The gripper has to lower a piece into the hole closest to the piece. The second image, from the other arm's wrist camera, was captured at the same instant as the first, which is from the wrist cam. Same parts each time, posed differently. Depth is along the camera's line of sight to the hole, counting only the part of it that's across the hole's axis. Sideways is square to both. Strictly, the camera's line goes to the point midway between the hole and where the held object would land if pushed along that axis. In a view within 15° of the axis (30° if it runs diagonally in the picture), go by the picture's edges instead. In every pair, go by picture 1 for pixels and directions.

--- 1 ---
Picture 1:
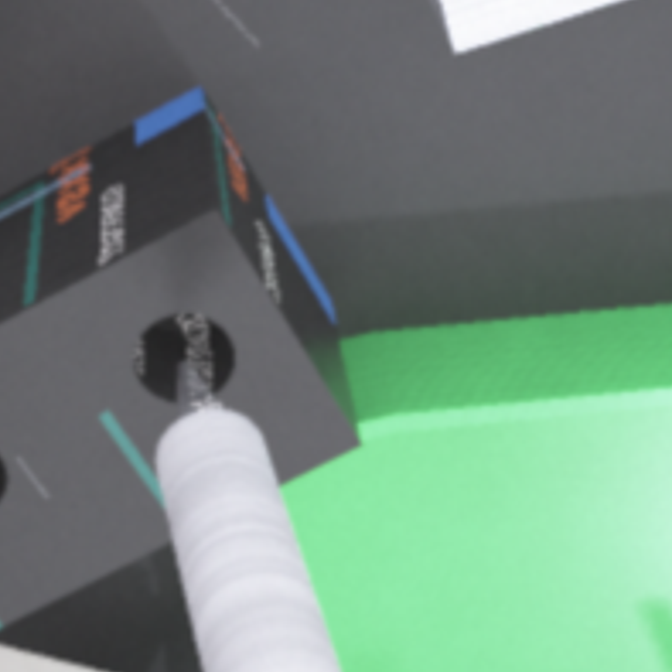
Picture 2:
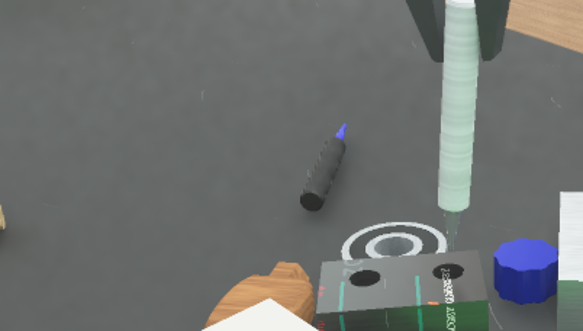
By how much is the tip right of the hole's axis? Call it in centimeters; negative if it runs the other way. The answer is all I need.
0.00
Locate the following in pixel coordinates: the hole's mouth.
(184, 359)
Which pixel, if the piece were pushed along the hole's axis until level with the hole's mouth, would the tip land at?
(182, 333)

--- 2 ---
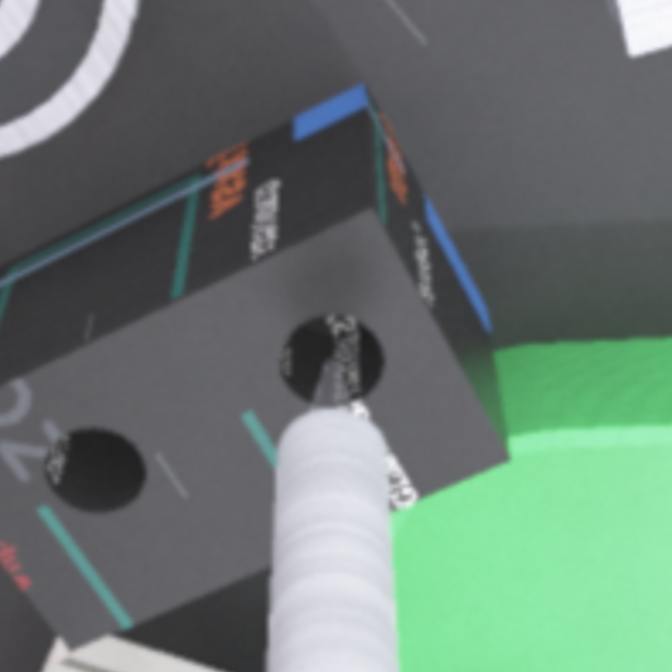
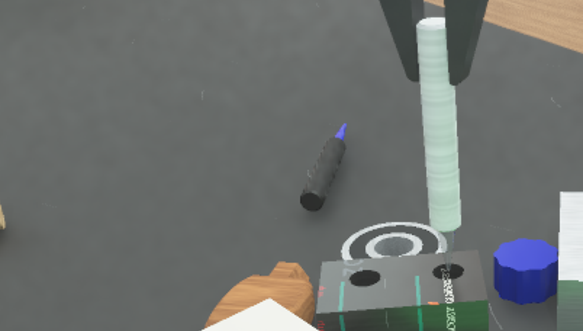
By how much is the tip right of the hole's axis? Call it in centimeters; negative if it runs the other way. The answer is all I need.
0.00
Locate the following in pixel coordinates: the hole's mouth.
(331, 362)
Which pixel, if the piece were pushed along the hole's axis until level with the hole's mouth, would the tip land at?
(331, 362)

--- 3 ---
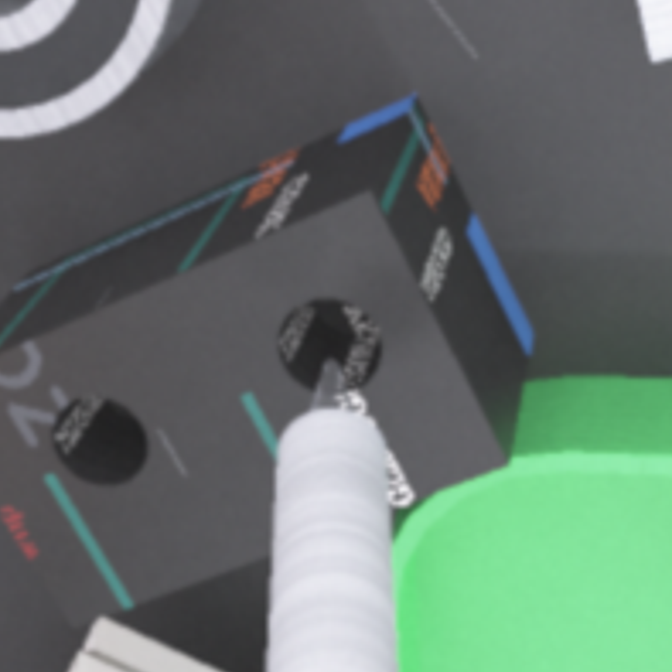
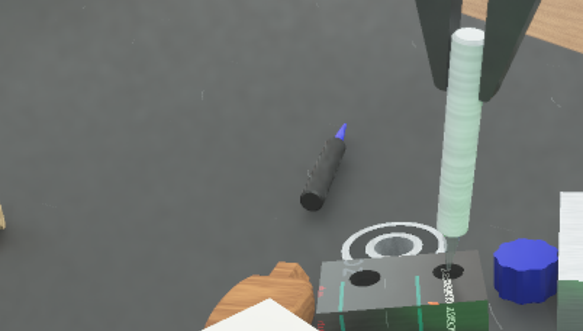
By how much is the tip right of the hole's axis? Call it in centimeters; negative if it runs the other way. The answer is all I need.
0.10
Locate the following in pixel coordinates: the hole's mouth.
(329, 347)
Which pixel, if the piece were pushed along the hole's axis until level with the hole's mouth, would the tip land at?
(334, 359)

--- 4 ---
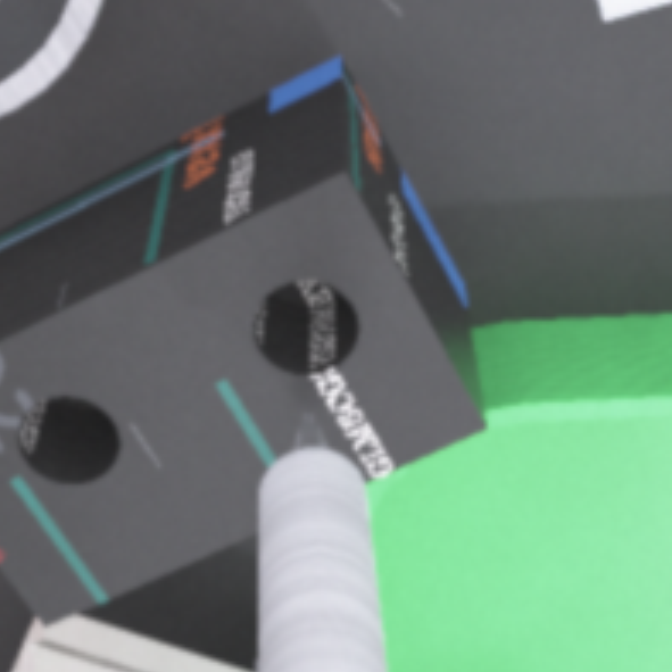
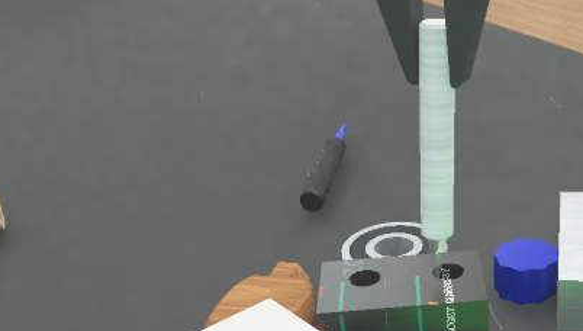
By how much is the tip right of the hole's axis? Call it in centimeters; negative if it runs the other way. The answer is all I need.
0.04
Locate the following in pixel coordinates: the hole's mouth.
(306, 328)
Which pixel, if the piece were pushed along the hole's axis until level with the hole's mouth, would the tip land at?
(308, 409)
